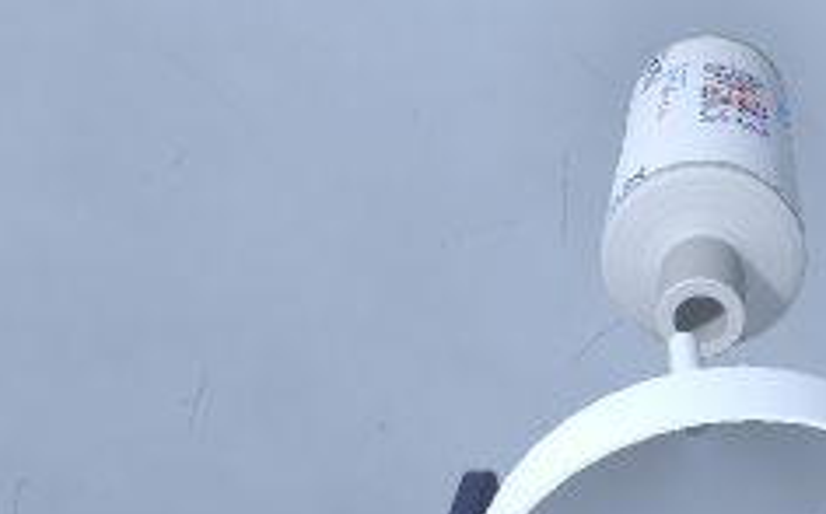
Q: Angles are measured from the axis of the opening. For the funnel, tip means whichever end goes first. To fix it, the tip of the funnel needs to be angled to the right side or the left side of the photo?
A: It needs to be angled to the right side.
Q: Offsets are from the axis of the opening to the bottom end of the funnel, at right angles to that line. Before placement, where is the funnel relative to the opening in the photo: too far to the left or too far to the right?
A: It's too far to the left.
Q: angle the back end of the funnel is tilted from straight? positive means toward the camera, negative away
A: +2°
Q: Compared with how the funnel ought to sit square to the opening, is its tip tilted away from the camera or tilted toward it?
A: Away from the camera
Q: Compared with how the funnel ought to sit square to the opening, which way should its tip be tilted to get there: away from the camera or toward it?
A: Toward it
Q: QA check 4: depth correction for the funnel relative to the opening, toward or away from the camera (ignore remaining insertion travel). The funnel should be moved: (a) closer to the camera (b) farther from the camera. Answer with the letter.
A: b
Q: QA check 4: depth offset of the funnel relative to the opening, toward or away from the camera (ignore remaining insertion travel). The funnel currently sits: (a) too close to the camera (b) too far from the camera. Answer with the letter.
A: a
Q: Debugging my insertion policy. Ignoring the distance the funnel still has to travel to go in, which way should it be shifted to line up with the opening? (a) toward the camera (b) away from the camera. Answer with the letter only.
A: b
